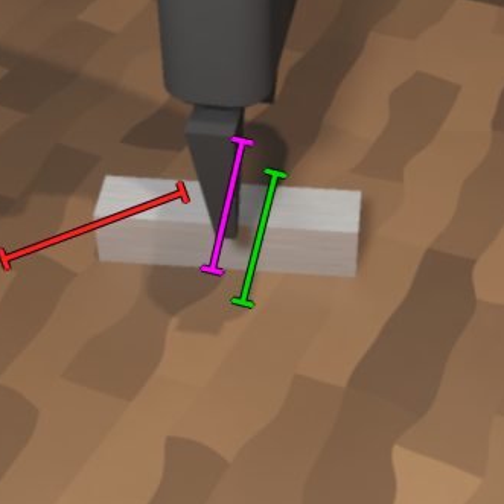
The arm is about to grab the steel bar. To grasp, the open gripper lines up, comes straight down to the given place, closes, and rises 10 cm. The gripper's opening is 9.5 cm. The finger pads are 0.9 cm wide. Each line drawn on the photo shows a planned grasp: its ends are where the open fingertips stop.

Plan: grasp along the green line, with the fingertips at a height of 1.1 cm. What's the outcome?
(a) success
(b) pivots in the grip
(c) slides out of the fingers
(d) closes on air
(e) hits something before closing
a
